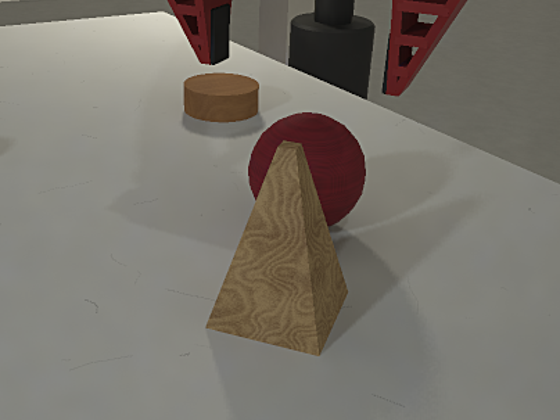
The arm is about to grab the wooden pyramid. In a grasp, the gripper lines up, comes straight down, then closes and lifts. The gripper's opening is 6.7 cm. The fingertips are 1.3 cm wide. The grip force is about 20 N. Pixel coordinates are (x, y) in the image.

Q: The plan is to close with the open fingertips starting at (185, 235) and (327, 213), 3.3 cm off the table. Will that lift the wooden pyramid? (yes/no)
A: no
